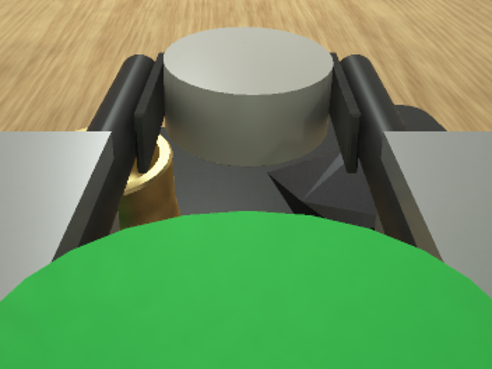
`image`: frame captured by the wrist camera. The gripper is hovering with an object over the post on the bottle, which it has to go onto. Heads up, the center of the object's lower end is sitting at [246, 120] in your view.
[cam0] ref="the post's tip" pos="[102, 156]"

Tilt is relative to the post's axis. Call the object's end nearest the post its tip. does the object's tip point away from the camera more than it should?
yes
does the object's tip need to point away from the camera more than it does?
no
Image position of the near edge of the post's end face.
[95, 196]
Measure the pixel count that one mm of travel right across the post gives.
3.9
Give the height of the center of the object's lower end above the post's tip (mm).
10.6 mm
